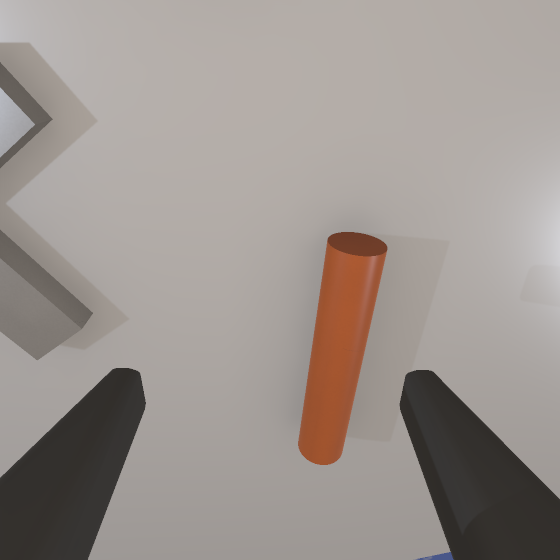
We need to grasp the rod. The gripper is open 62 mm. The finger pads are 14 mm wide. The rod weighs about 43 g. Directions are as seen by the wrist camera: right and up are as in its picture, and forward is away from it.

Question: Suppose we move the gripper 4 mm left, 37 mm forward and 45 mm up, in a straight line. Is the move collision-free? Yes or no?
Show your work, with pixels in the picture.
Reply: Path of the gripper's tip: (273, 389) to (262, 222)
Height above the table: 84 mm to 30 mm
Nothing is in the way.
Answer: Yes
